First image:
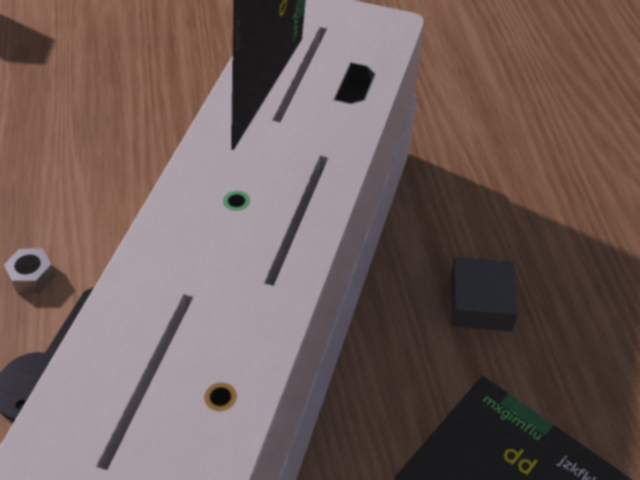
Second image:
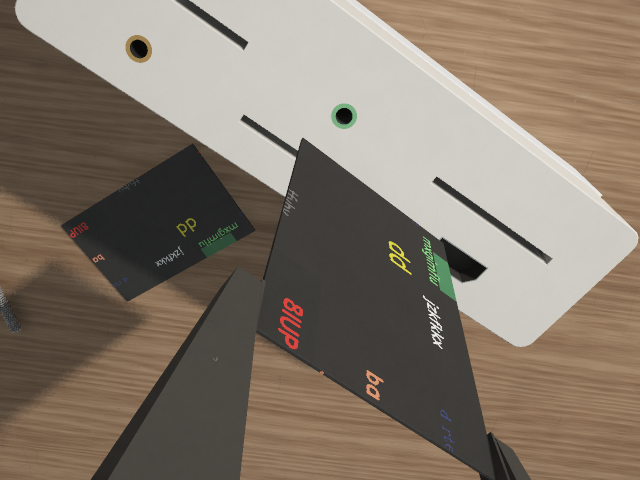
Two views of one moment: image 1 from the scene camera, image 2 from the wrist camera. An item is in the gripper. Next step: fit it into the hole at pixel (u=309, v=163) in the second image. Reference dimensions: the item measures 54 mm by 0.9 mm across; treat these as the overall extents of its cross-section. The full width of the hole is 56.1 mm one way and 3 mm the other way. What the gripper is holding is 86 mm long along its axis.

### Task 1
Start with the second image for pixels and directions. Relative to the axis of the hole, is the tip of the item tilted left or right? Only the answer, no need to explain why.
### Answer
Right
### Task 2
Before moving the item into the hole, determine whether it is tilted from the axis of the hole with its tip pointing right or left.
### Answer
Right
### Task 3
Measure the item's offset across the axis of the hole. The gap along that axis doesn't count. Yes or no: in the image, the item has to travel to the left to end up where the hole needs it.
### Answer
Yes
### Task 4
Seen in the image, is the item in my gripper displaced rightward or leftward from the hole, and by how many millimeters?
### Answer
Rightward, 21.1 mm
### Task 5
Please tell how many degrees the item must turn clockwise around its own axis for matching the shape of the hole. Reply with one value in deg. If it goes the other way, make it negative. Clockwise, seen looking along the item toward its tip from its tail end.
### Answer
-3
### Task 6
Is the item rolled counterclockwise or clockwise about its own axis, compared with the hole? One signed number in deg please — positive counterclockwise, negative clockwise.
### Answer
-3
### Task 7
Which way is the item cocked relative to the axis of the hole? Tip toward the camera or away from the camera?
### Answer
Toward
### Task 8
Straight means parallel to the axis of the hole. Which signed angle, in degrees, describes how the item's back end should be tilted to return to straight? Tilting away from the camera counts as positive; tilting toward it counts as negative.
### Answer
-3°
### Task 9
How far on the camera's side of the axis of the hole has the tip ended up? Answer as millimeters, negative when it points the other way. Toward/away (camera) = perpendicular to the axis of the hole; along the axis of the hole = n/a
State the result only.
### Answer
3.0
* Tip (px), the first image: (268, 91)
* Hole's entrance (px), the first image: (298, 216)
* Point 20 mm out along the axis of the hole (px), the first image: (299, 171)
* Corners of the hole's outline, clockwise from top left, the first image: (320, 155), (328, 157), (273, 285), (264, 283)
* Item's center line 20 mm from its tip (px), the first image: (272, 37)
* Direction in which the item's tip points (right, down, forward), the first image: [-0.09, 0.62, 0.78]
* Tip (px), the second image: (374, 193)
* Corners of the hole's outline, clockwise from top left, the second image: (243, 114), (375, 203), (370, 210), (239, 121)
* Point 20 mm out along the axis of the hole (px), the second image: (306, 184)
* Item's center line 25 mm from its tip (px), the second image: (376, 234)
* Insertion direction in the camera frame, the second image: [0.03, -0.45, 0.89]
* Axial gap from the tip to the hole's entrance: 34.3 mm
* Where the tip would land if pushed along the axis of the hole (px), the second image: (369, 156)
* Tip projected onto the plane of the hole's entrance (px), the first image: (270, 171)
